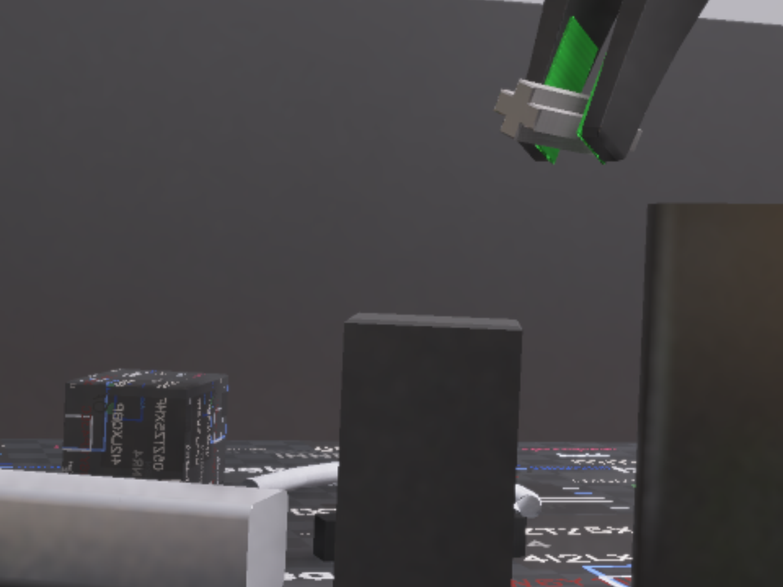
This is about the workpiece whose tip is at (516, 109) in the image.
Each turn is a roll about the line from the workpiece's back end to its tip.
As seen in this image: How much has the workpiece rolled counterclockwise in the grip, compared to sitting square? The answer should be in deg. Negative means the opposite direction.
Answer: -21
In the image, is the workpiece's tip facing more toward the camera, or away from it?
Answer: Toward
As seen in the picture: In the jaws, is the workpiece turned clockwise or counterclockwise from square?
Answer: Clockwise
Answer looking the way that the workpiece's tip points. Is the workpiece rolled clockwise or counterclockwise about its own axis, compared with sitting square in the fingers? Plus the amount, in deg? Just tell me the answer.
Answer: 21° counterclockwise
